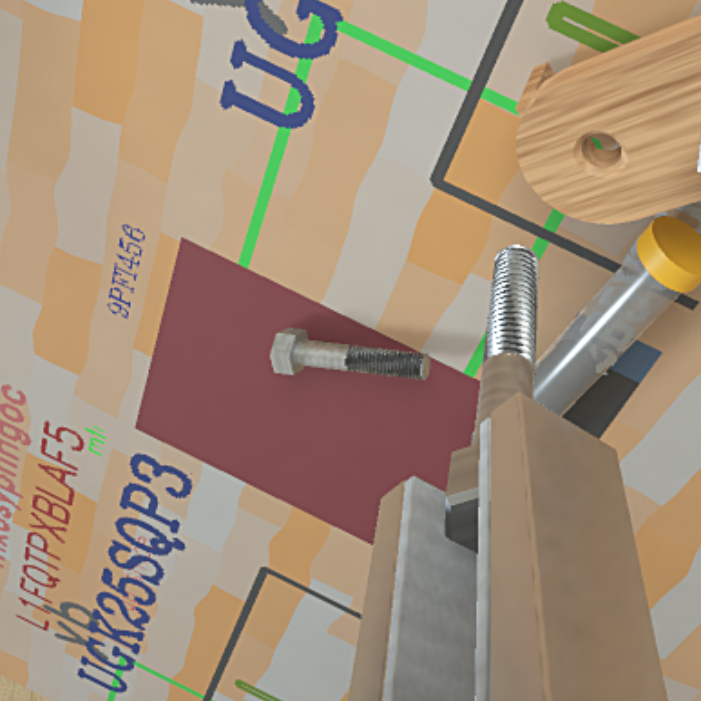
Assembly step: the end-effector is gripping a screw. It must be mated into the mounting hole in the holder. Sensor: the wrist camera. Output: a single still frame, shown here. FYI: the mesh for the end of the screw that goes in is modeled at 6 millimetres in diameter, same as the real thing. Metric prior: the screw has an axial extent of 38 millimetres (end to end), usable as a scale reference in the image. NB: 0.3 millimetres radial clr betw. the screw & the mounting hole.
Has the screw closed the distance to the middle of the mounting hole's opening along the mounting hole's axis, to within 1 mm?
No
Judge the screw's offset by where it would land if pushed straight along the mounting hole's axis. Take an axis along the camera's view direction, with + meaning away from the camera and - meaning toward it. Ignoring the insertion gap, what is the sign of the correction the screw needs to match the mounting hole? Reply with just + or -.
+
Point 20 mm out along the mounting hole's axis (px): (582, 229)
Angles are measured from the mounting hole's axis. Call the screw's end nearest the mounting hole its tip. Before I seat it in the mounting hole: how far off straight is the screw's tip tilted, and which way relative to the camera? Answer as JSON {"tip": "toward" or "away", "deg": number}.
{"tip": "away", "deg": 3.3}
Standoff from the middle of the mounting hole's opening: 31.5 mm
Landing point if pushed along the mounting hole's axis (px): (558, 137)
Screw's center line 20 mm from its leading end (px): (507, 378)
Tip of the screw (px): (517, 261)
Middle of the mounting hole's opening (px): (600, 154)
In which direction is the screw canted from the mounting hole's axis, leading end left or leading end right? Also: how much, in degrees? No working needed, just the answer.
Left, 8.9°
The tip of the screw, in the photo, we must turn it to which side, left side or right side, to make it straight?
right
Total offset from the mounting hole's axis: 7.3 mm
